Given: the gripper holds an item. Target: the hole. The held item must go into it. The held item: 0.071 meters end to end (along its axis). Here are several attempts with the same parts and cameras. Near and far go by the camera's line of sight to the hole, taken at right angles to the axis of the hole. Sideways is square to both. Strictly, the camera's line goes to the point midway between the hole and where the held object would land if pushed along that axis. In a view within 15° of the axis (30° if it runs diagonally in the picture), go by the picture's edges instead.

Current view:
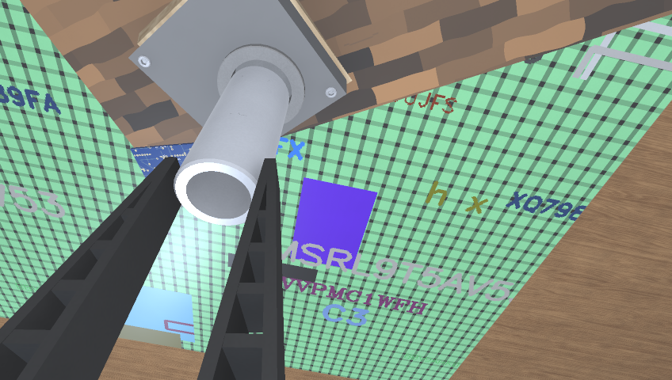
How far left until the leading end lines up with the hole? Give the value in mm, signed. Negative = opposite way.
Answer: 0.0

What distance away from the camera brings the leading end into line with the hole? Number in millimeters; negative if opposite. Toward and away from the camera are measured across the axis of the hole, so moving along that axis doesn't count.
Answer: 0.0

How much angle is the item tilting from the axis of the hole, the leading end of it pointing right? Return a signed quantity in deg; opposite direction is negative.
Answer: 0.0

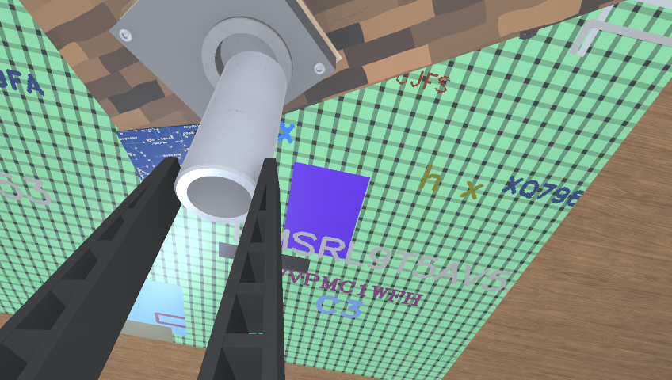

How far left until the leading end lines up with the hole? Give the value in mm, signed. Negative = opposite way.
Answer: 6.3

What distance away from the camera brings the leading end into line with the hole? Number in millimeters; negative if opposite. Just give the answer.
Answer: -0.5

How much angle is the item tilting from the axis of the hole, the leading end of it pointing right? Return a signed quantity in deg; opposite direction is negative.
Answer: -4.0

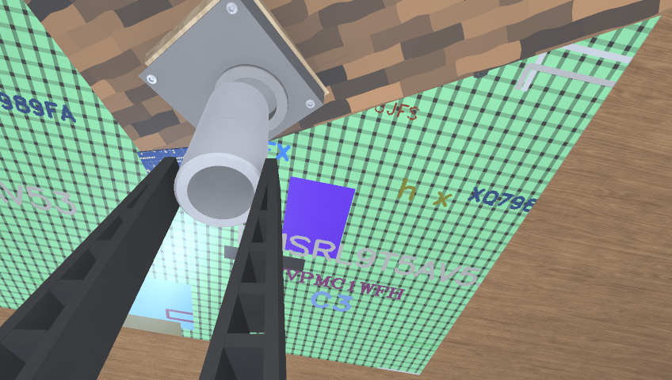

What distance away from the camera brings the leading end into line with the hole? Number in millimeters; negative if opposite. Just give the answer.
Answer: 11.1

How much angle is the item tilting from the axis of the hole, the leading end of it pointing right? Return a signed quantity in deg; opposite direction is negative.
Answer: -4.3

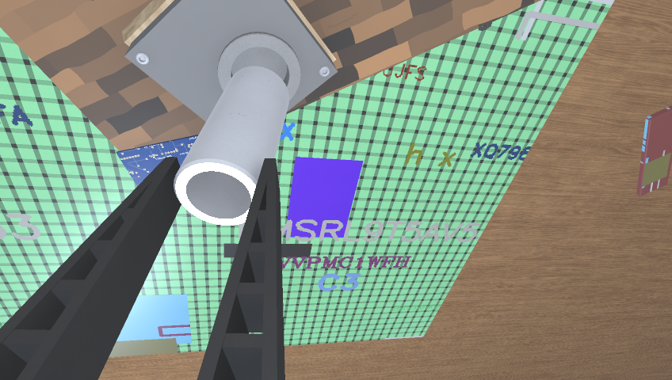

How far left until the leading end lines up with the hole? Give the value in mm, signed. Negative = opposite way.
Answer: -2.4

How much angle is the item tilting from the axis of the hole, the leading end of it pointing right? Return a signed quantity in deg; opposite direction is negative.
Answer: 13.9

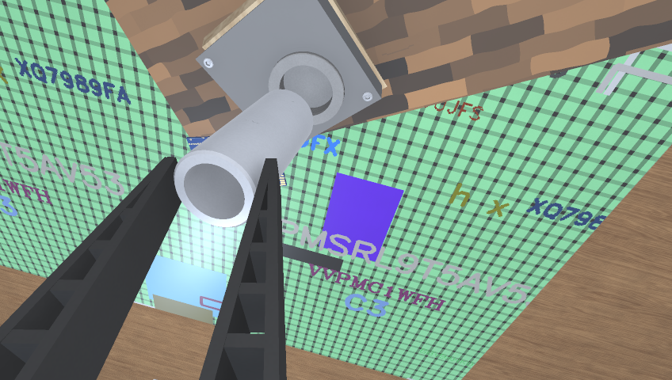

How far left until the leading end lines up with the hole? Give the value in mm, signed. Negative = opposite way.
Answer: -4.5

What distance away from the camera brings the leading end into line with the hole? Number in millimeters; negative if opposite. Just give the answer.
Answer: -2.1

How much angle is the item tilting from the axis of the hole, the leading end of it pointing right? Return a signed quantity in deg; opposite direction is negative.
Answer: 8.4
